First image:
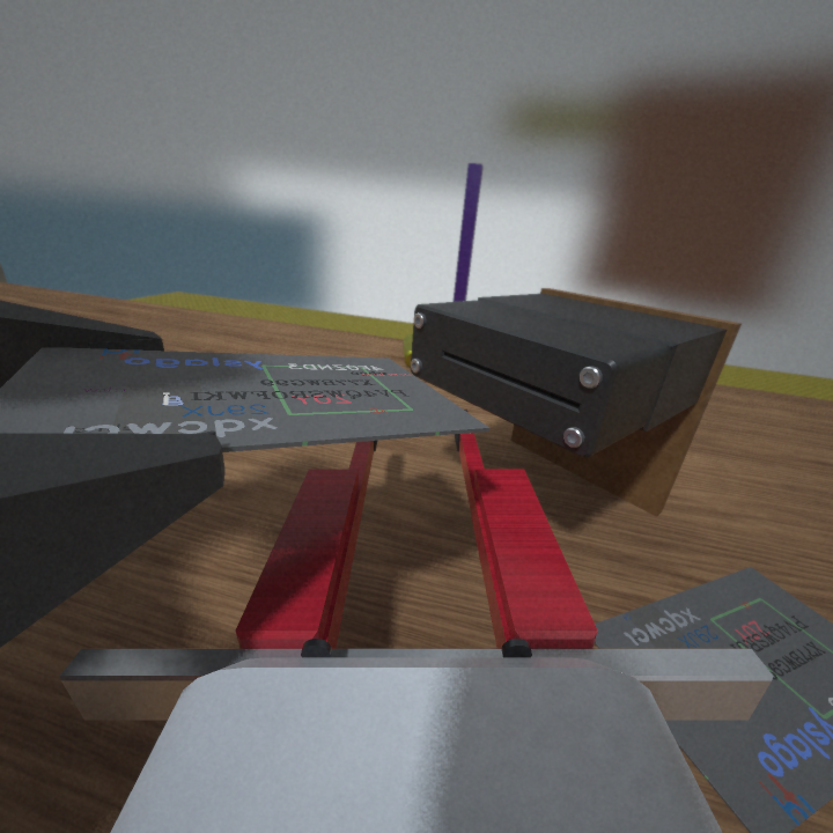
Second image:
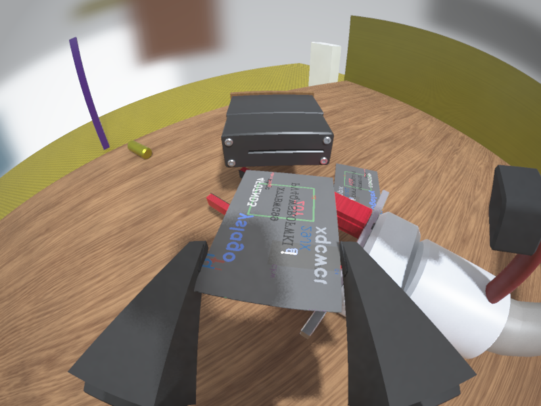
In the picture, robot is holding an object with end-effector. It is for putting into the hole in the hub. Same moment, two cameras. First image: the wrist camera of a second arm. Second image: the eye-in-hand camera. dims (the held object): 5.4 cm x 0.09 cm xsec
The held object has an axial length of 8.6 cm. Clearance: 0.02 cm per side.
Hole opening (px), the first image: (500, 376)
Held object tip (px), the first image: (430, 387)
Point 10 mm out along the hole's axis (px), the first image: (479, 382)
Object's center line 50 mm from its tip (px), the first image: (231, 389)
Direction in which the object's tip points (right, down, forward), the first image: [0.87, -0.04, 0.50]
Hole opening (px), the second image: (286, 150)
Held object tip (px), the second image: (289, 173)
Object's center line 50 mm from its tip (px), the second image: (278, 231)
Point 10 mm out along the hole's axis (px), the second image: (288, 158)
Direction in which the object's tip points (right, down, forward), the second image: [0.16, -0.62, 0.77]
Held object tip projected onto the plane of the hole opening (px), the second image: (284, 149)
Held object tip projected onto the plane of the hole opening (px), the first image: (498, 371)

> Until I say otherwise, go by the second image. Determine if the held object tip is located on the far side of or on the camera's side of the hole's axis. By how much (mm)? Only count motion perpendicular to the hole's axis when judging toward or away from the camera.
Camera's side, 2 mm

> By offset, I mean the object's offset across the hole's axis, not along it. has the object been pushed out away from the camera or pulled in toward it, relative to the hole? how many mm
pulled in toward the camera, 2 mm

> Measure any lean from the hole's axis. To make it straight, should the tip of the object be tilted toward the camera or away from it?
The tip should be tilted 8.4° toward the camera.

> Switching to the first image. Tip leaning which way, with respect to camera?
Toward the camera.

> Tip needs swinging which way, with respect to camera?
Away from the camera.
